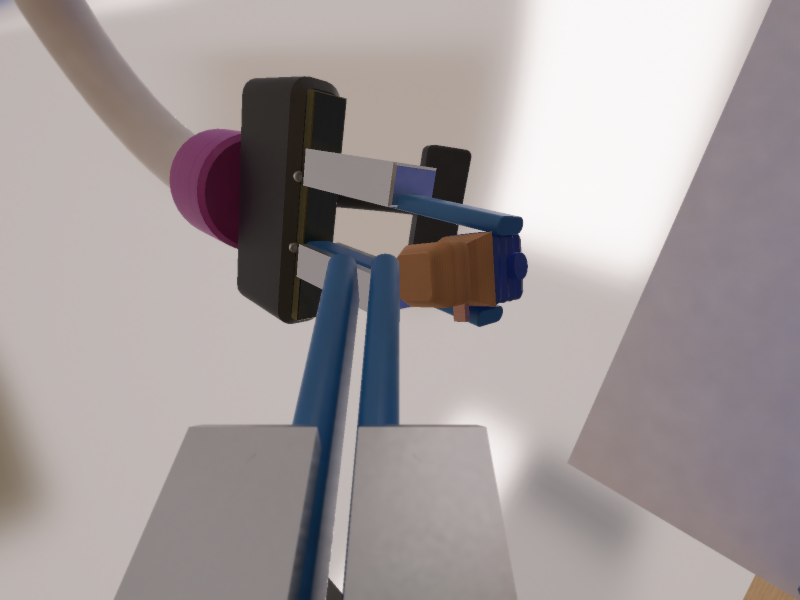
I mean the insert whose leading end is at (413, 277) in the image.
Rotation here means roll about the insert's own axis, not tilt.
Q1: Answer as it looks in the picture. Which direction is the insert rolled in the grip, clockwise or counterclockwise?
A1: Counterclockwise
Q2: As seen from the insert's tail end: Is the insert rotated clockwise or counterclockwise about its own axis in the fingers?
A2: Clockwise
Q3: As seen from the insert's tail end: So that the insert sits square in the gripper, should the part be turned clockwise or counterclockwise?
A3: Counterclockwise
